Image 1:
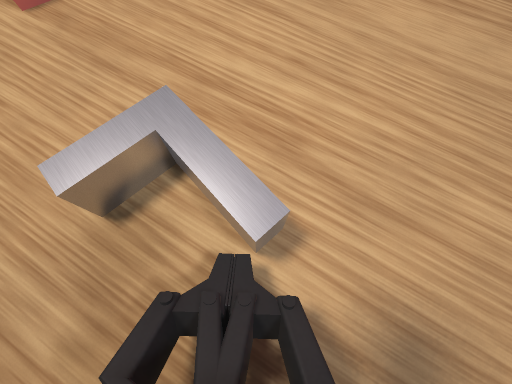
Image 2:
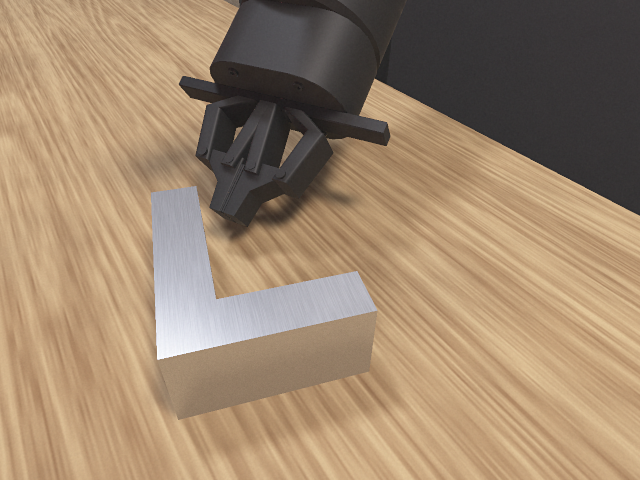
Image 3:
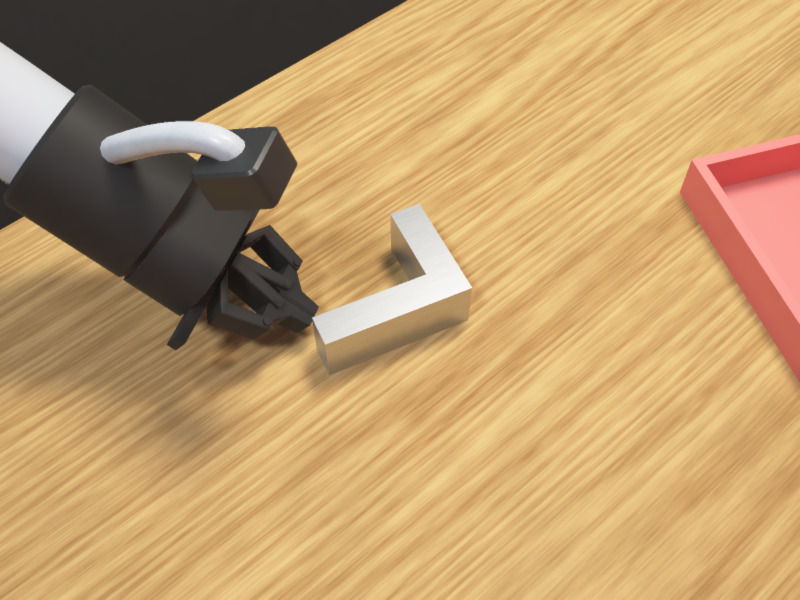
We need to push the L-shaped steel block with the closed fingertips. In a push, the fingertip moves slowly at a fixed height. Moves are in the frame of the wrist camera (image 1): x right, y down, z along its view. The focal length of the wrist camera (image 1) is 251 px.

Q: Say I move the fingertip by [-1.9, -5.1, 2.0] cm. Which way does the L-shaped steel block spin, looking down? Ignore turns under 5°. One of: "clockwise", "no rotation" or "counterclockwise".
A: counterclockwise

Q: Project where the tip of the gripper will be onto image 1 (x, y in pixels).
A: [200, 156]

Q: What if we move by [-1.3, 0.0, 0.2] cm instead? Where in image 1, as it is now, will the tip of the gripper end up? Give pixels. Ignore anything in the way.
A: [205, 264]
